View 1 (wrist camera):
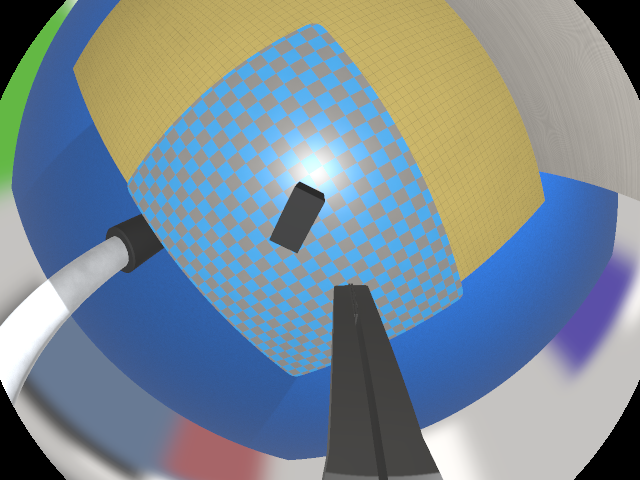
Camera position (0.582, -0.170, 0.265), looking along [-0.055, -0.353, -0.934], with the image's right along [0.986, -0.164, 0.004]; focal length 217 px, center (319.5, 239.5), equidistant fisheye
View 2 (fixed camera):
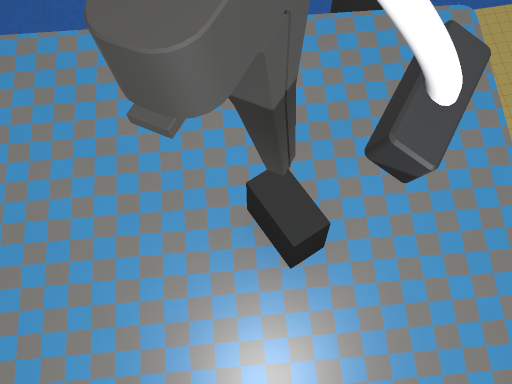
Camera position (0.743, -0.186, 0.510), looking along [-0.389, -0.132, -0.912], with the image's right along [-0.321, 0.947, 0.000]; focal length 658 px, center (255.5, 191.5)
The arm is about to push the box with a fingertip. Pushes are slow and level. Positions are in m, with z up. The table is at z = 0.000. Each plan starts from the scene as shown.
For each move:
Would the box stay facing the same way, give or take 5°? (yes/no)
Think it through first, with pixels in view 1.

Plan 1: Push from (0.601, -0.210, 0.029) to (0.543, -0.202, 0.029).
Center of mass: (298, 214)
Path: (341, 193) to (289, 194)
Looking along the push, its line passes 0.024 m right of the center of mass.
Pushing on the right turns it counterclockwise.
Answer: no

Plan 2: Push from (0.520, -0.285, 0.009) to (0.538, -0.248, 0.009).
Center of mass: (298, 214)
Path: (286, 257) to (294, 229)
The line of the push goes through the center of mass.
That leaves almost no lever to turn it.
Answer: yes

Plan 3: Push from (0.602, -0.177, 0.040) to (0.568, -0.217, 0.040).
Center of mass: (298, 214)
Path: (339, 163) to (313, 206)
Looking along the push, its line passes 0.009 m left of the center of mass.
Pushing on the left turns it clockwise.
Answer: no

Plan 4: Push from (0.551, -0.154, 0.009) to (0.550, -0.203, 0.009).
Center of mass: (298, 214)
Path: (290, 151) to (296, 192)
The line of the push goes through the center of mass.
The fingertip meets that side 55° from head-on, so it slides along it, and the force ends up left of the center of mass.
That turns it clockwise.
Answer: no

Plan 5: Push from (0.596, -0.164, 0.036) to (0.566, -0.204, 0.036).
Center of mass: (298, 214)
Path: (331, 152) to (309, 194)
The line of the push goes through the center of mass.
That leaves almost no lever to turn it.
Answer: yes
